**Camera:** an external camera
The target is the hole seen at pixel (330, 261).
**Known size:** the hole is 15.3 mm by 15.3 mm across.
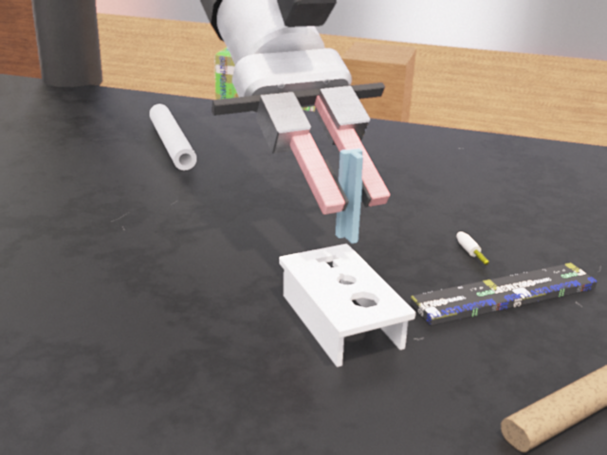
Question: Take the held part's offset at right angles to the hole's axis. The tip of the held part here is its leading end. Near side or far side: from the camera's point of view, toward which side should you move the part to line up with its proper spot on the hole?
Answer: Near side

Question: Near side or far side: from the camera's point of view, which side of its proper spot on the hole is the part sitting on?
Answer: Far side

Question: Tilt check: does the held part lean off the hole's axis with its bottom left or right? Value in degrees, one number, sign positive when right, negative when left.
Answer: 0

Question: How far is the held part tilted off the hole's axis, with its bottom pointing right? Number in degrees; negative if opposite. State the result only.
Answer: 0

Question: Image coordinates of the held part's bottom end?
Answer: (349, 238)

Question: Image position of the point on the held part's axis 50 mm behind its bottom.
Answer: (354, 167)

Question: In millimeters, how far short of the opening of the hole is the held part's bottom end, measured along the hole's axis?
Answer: 14.2 mm

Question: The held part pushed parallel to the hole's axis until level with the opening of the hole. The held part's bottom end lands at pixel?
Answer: (348, 257)

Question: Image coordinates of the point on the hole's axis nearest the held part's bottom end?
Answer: (331, 242)
